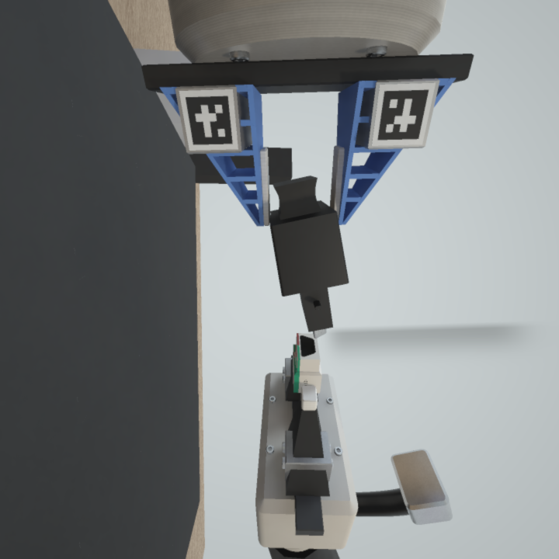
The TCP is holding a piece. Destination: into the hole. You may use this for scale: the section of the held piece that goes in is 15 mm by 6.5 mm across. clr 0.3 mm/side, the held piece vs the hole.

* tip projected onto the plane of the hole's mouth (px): (316, 350)
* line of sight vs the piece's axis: 55 degrees
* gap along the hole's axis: 14.5 mm

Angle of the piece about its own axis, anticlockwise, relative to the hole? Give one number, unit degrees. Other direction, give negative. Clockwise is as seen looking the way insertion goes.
4
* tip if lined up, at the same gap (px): (309, 323)
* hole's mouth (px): (307, 345)
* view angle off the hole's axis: 47 degrees

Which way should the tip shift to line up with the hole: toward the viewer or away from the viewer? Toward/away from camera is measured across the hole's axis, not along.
away

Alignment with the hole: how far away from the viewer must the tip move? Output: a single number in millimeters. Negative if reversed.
3.0
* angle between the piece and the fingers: 12 degrees

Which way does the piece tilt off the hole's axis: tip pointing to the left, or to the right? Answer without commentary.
right

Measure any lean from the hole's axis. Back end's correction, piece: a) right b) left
a
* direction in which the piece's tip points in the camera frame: [0.20, 0.89, 0.40]

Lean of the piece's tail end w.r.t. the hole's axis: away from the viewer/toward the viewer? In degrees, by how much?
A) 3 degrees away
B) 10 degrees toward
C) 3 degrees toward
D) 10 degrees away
A
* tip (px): (318, 328)
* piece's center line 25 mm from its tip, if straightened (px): (322, 284)

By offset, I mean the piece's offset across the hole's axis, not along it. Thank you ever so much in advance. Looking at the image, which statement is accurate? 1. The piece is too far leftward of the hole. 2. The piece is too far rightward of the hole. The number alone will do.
2

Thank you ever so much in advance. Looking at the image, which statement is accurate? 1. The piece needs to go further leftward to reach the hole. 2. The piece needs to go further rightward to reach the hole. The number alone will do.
1
